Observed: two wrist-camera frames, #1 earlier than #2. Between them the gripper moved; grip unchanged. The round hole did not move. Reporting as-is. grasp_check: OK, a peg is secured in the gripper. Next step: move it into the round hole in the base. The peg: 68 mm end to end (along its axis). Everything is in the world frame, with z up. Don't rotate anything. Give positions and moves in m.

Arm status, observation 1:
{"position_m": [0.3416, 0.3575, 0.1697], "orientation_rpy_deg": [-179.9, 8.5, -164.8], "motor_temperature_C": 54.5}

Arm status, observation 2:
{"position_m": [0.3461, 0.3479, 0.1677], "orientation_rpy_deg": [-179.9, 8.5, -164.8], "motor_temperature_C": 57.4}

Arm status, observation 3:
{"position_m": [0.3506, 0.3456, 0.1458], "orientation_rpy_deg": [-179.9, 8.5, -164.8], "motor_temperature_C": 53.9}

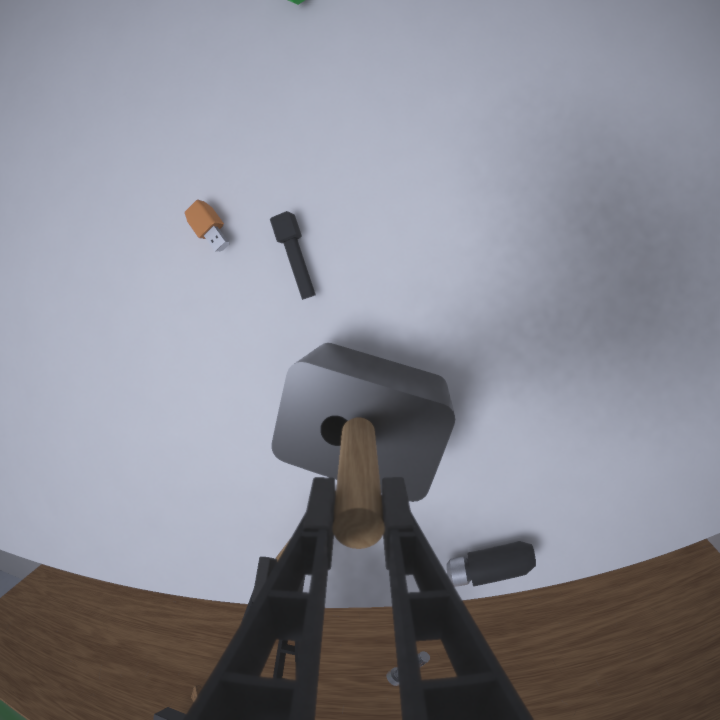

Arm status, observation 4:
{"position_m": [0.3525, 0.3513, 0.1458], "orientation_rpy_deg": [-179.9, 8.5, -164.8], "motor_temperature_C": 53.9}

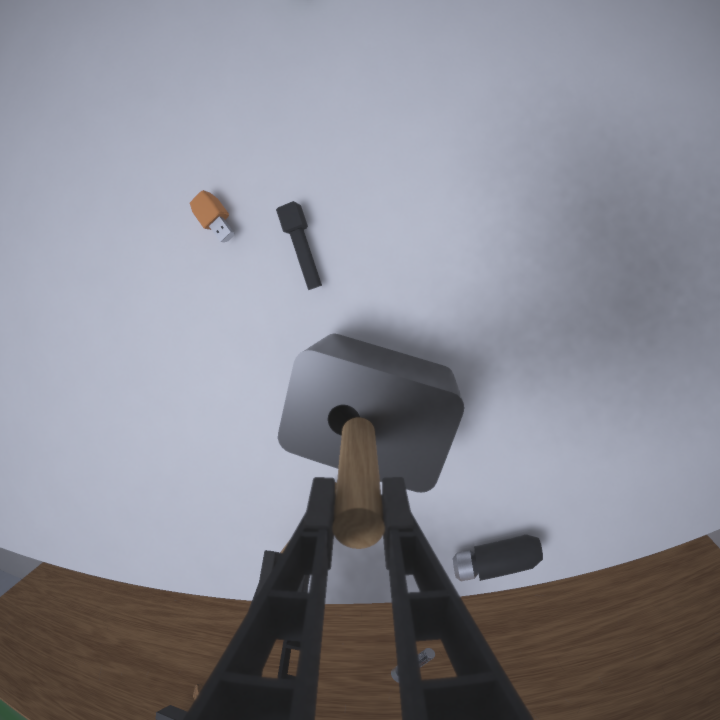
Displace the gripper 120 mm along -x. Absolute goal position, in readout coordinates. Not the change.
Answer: [0.2325, 0.3513, 0.1458]
